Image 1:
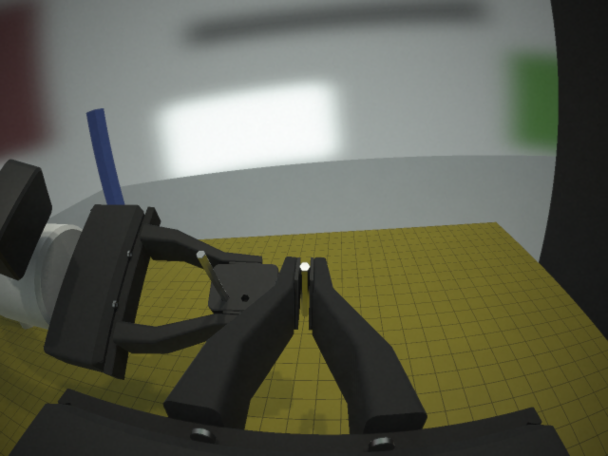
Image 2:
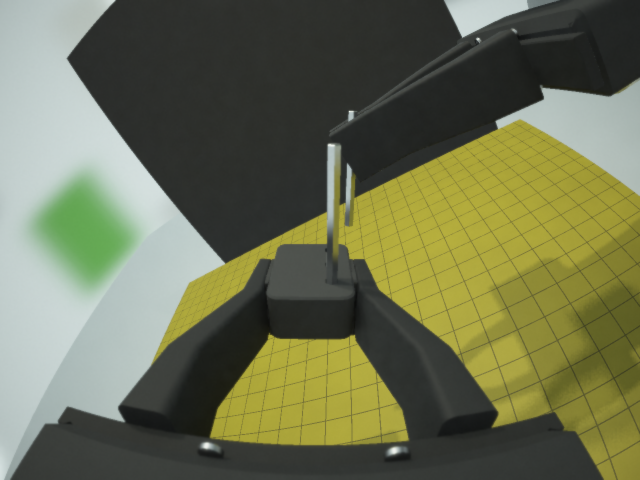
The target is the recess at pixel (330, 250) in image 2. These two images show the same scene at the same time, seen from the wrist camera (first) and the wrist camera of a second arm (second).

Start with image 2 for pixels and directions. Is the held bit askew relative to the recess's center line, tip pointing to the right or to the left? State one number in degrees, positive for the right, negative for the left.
0

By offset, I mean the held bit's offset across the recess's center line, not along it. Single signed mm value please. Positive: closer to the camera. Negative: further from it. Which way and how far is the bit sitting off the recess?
-21.4

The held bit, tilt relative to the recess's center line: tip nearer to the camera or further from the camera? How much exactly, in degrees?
0°

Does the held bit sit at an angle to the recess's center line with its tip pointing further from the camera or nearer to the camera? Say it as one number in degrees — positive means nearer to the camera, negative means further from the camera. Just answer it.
0

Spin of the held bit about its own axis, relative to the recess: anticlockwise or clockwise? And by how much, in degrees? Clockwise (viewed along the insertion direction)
Can't tell exactly from this view: somewhere between 22° clockwise and 9° anticlockwise. I'd look again from closer, or from another side.

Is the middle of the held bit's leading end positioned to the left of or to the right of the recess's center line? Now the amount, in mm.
Right, 7.6 mm

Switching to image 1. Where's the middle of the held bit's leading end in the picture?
(305, 313)

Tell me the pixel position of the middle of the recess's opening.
(265, 298)

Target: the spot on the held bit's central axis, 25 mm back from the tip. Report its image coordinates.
(305, 294)

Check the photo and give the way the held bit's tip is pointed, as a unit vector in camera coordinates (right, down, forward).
[0.01, 0.58, 0.81]

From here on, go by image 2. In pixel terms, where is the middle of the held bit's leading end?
(348, 225)

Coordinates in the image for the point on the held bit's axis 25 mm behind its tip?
(351, 171)

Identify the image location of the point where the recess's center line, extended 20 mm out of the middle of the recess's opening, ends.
(330, 202)

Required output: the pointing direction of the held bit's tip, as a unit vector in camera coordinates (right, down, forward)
[-0.01, 0.90, 0.44]

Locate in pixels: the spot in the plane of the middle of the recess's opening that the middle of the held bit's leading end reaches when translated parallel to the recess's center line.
(348, 228)

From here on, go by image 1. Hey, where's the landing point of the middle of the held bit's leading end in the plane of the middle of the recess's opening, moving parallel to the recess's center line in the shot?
(305, 314)
